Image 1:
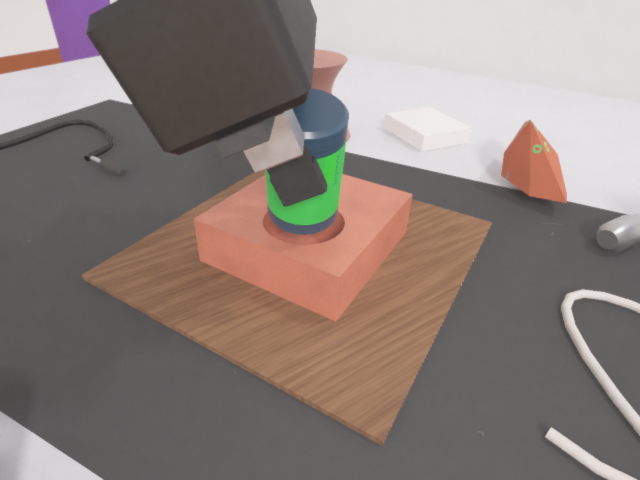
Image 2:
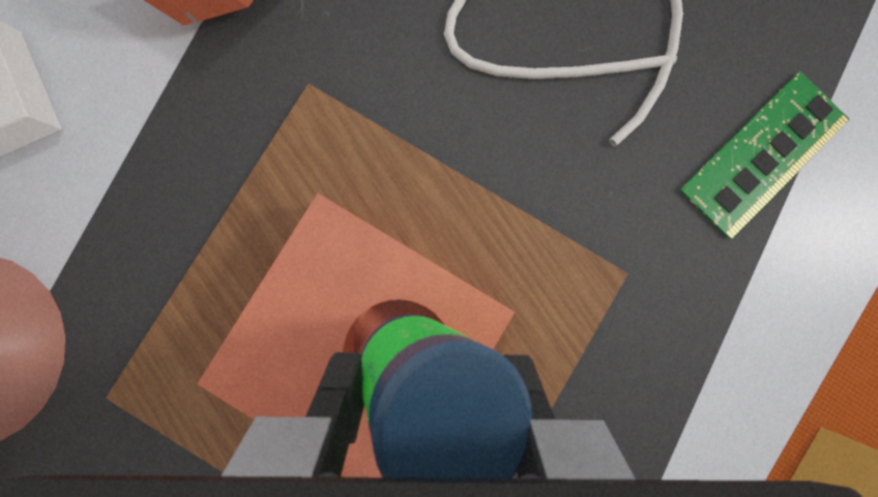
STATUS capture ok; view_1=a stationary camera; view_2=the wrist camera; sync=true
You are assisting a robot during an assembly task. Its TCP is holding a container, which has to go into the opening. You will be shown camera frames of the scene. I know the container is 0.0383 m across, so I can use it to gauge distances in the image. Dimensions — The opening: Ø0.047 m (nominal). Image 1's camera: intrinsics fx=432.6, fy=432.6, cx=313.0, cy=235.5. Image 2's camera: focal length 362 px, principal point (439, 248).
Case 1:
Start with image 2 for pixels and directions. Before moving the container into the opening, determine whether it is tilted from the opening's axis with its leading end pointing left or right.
left
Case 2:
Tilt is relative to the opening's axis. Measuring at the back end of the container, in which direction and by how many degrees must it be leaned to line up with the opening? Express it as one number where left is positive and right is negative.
+15°
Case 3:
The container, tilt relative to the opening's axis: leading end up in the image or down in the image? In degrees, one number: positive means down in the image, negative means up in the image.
1
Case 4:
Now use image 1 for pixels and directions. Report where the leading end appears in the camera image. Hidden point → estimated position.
(302, 210)
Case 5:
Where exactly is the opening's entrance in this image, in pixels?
(303, 220)
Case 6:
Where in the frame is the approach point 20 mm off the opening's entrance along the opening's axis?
(304, 189)
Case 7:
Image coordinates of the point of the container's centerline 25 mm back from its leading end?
(303, 176)
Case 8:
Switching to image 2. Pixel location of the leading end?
(408, 362)
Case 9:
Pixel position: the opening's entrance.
(398, 355)
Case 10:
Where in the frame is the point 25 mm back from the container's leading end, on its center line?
(421, 380)
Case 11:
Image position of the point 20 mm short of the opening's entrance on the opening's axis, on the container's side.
(392, 368)
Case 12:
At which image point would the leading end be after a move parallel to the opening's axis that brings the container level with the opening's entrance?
(410, 356)
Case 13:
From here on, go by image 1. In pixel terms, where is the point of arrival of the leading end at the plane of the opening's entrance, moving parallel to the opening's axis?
(302, 225)
